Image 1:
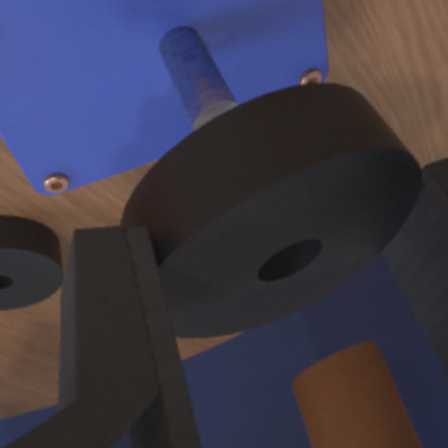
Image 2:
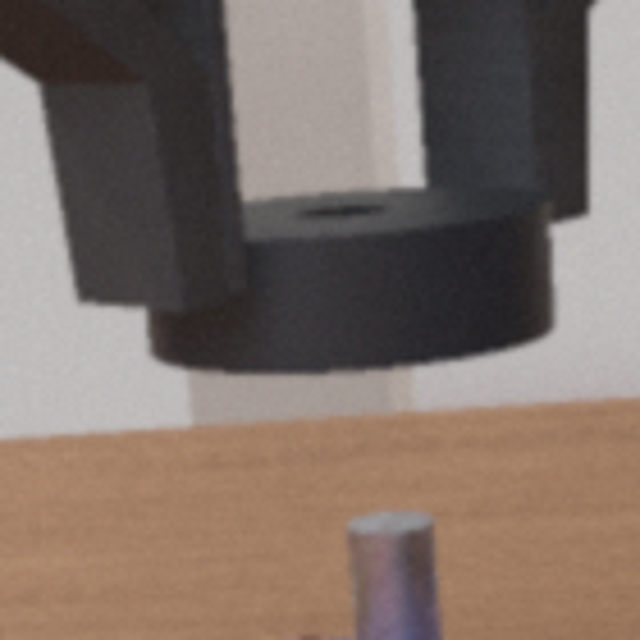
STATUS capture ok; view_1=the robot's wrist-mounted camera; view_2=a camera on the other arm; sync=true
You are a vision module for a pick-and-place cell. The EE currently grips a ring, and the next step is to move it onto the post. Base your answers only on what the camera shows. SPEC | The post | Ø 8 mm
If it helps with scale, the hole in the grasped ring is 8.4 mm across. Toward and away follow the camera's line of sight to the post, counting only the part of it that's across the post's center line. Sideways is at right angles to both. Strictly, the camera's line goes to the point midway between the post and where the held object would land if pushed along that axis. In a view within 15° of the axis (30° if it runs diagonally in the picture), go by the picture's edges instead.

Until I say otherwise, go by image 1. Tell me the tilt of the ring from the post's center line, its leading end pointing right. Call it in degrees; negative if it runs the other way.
-1

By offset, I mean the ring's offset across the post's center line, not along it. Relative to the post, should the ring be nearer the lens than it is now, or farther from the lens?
Farther

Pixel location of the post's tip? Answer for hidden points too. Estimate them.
(217, 120)

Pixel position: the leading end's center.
(256, 192)

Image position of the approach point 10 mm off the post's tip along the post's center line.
(239, 165)

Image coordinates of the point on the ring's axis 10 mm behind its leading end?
(285, 250)

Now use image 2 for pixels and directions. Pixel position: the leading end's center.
(350, 339)

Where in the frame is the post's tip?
(390, 522)

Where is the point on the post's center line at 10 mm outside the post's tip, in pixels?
(382, 416)

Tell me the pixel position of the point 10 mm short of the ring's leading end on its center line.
(343, 230)

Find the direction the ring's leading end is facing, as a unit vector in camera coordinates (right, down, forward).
[0.08, 0.98, 0.20]

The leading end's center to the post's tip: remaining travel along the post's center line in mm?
17 mm

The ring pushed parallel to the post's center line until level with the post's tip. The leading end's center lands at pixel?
(364, 521)

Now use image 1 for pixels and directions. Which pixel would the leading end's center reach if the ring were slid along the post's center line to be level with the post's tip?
(215, 109)

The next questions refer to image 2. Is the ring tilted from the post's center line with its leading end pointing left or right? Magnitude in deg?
left, 1°
